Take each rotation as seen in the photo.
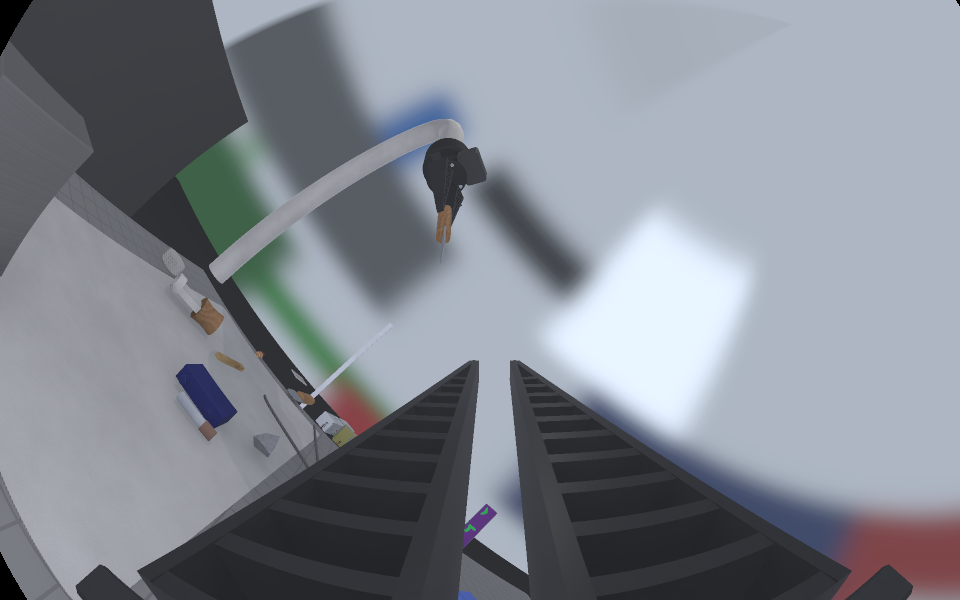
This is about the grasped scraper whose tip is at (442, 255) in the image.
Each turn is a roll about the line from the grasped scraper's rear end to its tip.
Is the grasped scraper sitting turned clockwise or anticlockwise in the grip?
Clockwise
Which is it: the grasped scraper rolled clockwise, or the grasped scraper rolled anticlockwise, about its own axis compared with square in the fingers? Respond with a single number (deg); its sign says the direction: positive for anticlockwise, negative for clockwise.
-31
